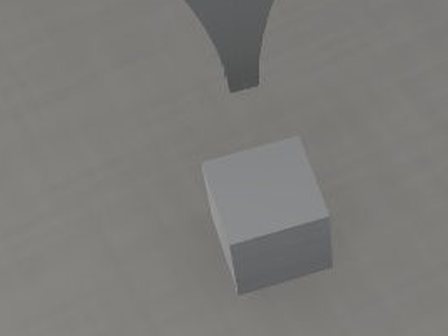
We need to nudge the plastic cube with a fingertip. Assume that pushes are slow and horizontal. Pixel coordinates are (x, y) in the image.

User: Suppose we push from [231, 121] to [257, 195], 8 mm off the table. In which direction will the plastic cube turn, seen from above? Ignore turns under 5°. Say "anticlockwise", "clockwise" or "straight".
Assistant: straight
